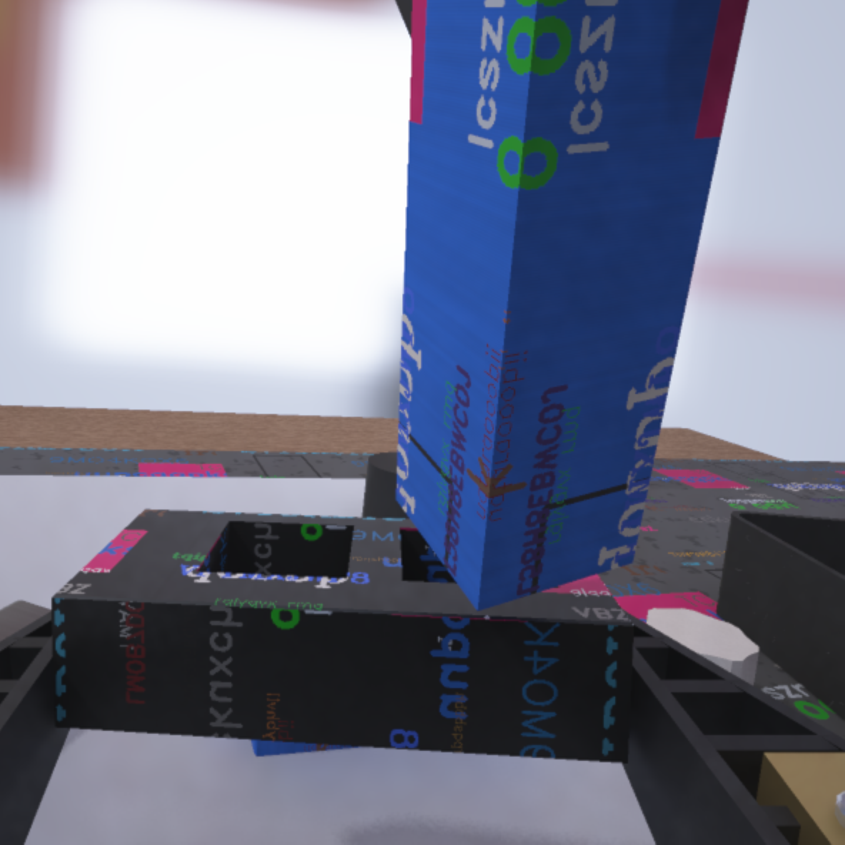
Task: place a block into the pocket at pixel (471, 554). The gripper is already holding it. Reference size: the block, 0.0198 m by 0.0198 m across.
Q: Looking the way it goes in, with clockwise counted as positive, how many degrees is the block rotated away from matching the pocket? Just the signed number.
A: -25
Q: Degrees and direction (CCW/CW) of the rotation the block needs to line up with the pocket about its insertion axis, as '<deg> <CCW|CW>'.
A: 25 CW
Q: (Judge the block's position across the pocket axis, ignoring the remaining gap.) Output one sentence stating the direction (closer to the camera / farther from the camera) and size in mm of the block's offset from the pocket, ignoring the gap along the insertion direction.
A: The block is 23 mm closer to the camera.
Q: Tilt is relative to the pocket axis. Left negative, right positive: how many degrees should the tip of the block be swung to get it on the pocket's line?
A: 3°
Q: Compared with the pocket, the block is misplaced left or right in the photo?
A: Right
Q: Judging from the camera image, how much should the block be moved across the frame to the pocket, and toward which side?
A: 4 mm toward the left
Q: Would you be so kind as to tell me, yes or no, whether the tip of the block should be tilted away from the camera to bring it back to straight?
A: No
